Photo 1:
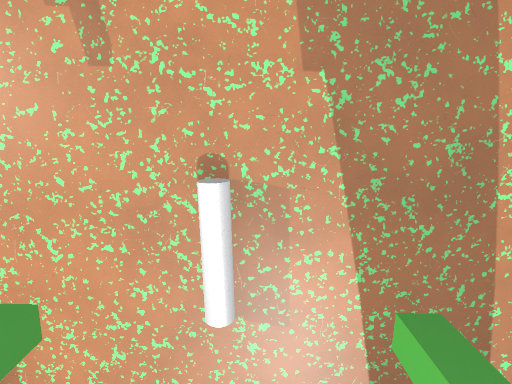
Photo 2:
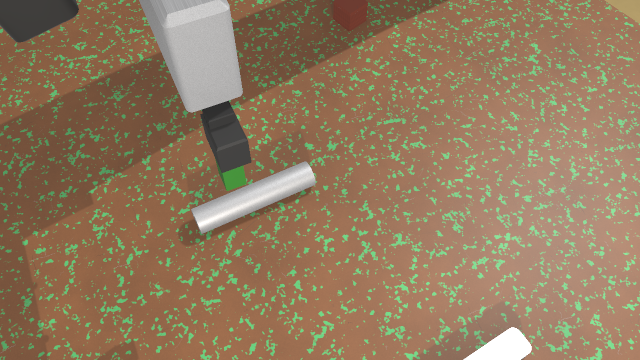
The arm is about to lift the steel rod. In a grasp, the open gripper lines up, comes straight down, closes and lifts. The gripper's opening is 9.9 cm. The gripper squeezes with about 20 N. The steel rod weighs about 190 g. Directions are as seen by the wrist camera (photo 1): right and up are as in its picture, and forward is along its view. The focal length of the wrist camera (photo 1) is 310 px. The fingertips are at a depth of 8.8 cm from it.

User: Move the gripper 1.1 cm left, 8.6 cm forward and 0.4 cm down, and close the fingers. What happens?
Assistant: The fingers miss it, and close on air.
